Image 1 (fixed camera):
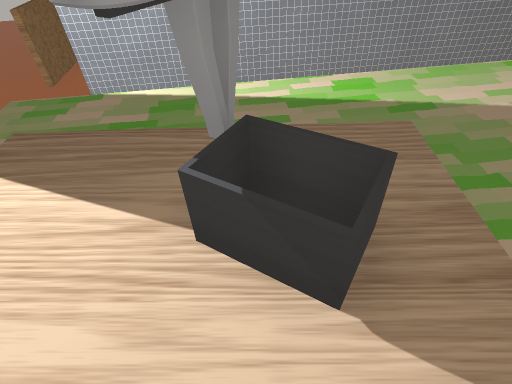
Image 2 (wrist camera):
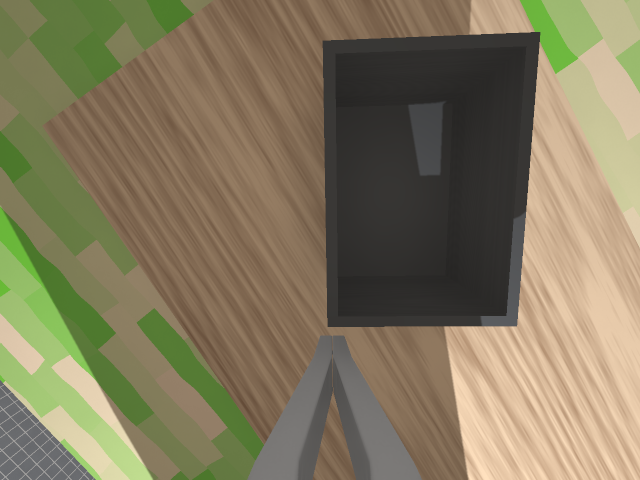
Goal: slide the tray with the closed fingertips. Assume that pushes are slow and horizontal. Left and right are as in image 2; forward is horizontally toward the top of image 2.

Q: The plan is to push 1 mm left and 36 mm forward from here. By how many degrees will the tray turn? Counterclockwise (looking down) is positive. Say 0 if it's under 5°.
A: -10
